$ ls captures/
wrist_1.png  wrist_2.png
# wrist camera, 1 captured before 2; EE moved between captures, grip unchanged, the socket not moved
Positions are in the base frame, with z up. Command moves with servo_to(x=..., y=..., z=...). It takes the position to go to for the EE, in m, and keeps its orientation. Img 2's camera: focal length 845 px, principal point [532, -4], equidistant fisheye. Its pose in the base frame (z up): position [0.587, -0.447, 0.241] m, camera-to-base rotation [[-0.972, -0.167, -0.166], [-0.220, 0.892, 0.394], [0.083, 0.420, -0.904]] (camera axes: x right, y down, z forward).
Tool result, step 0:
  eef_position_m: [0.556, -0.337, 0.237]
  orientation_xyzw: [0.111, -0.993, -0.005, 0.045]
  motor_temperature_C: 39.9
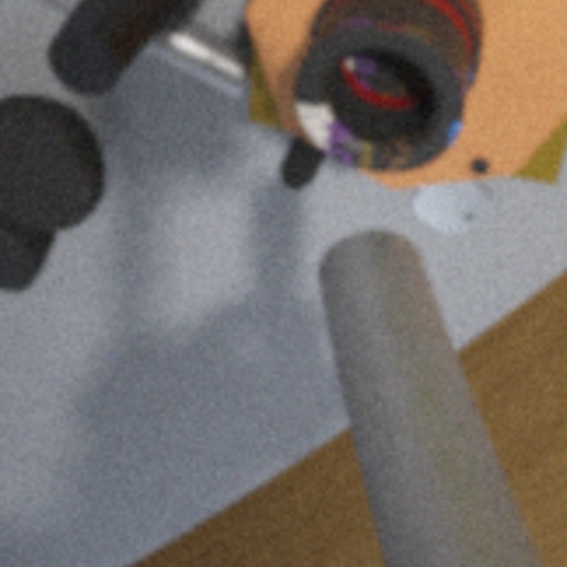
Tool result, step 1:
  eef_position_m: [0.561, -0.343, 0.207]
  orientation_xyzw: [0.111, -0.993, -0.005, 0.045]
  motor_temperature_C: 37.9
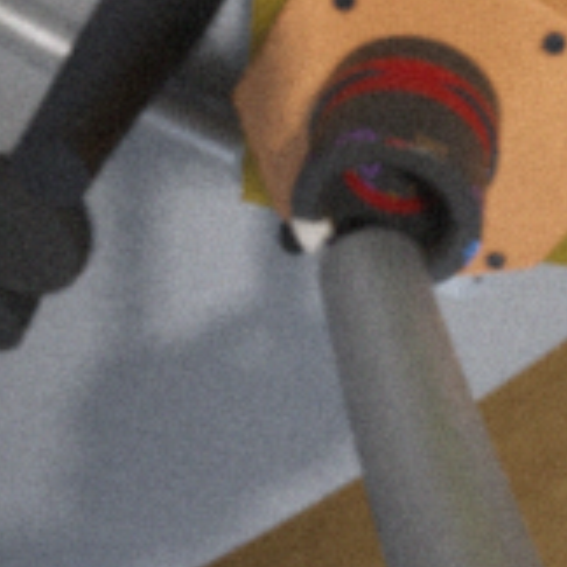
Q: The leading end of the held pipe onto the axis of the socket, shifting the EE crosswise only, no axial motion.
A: servo_to(x=0.560, y=-0.351, z=0.207)
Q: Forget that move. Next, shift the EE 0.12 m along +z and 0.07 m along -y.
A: servo_to(x=0.561, y=-0.413, z=0.327)
